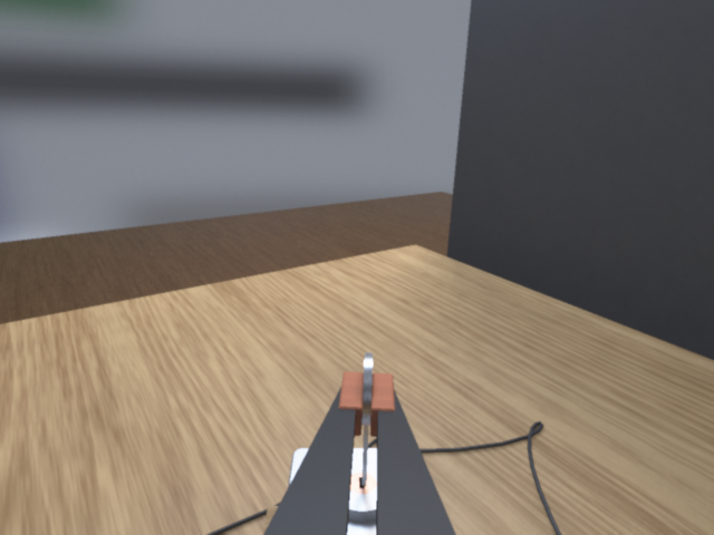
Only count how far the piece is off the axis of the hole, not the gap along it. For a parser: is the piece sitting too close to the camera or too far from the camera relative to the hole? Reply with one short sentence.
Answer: It is too close to the camera.
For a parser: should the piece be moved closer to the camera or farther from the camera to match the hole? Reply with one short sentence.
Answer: It should be moved farther from the camera.
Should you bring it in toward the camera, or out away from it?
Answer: Out away from it
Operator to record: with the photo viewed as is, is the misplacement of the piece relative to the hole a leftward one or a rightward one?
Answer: Rightward
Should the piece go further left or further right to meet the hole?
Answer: left
